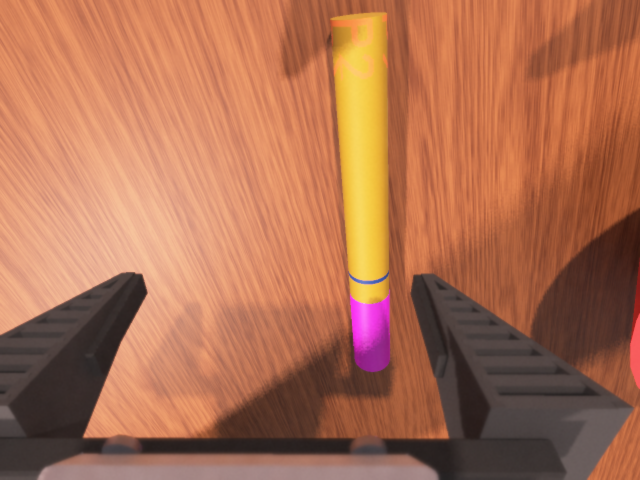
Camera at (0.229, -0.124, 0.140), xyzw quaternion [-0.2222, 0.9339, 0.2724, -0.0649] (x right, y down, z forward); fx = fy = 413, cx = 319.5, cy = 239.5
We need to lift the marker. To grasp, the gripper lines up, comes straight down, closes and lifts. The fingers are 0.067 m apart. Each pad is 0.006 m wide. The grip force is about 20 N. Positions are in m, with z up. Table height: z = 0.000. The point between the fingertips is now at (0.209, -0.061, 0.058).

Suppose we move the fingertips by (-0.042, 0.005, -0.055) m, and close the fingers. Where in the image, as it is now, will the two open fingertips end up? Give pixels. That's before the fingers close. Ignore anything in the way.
(297, 241) and (467, 241)

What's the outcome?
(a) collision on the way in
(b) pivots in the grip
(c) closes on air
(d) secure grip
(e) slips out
d
